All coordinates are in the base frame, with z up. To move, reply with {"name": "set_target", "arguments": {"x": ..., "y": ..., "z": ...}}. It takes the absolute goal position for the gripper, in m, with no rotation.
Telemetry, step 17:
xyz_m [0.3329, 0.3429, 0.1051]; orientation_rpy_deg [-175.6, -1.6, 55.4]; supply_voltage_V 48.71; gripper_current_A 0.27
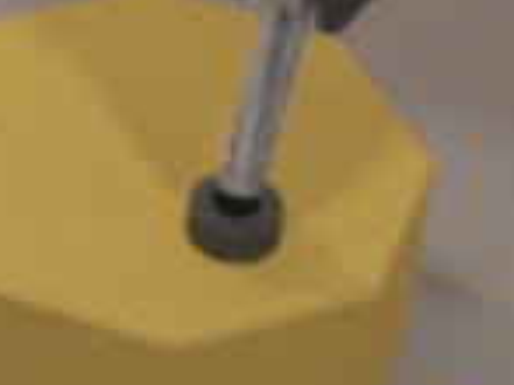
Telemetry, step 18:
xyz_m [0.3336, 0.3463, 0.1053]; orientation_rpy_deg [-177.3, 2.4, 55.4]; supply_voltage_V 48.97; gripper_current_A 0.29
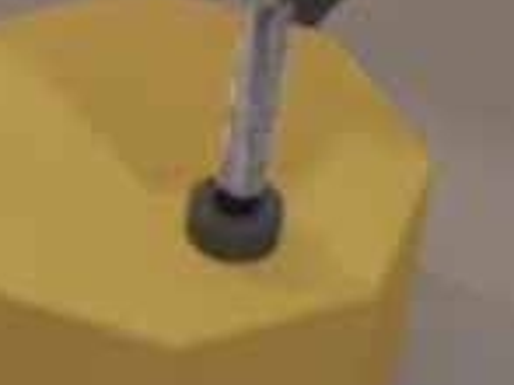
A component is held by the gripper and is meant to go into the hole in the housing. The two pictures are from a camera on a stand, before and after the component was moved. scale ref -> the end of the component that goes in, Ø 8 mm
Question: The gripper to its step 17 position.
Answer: {"name": "set_target", "arguments": {"x": 0.3329, "y": 0.3429, "z": 0.1051}}

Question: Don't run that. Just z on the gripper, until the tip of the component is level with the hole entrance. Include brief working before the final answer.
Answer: Now at [0.3336, 0.3463, 0.1053]
Move by [0.0000, 0.0000, -0.0051]
x: 0.3336 + 0.0000 = 0.3336
y: 0.3463 + 0.0000 = 0.3463
z: 0.1053 - 0.0051 = 0.1002
So: {"name": "set_target", "arguments": {"x": 0.3336, "y": 0.3463, "z": 0.1002}}
